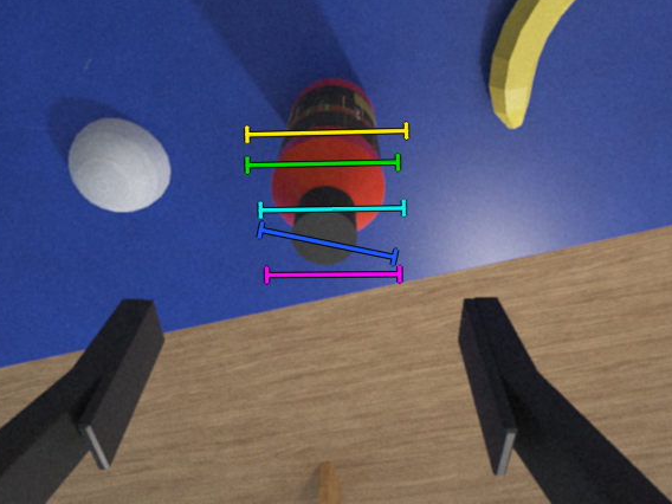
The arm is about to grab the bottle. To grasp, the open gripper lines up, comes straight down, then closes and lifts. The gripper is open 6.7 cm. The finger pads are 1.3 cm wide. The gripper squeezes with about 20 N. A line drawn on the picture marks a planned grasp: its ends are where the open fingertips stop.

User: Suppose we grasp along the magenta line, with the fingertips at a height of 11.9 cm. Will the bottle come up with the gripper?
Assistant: No.
